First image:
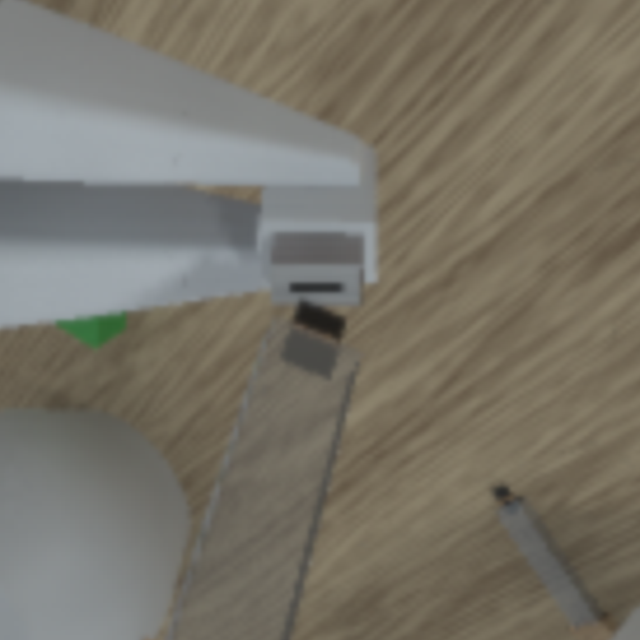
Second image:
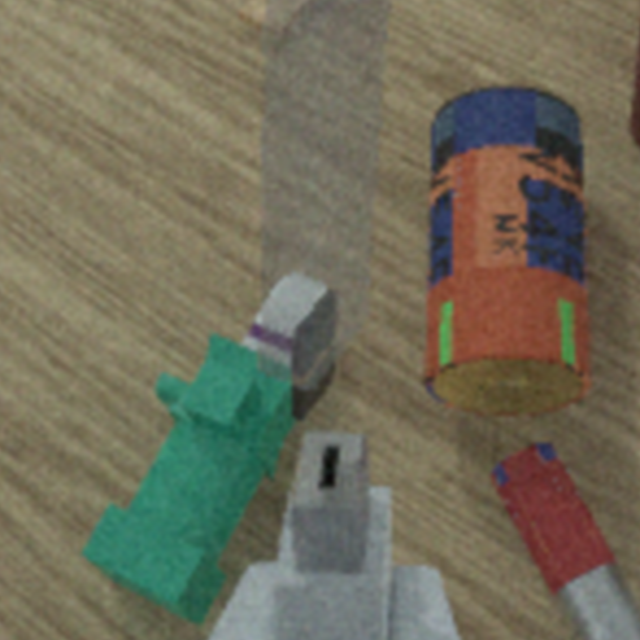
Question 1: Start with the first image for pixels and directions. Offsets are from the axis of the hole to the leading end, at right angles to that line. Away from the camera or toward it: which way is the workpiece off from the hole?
toward
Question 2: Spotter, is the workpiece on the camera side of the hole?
Yes
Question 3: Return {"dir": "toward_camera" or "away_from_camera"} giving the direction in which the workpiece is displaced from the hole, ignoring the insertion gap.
{"dir": "toward_camera"}
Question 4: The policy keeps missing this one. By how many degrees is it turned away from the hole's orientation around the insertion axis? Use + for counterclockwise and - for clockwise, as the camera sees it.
-22°
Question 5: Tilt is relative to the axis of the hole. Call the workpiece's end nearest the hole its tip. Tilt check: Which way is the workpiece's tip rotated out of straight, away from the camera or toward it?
The tip is rotated 6° toward the camera.
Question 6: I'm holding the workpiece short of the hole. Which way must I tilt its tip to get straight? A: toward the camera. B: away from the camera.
B
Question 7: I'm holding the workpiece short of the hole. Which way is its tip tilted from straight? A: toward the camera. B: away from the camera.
A
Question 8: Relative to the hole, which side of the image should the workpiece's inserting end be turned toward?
Left
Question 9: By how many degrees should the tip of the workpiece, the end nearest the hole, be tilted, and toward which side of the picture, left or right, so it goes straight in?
10° to the left
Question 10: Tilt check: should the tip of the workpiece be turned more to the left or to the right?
left
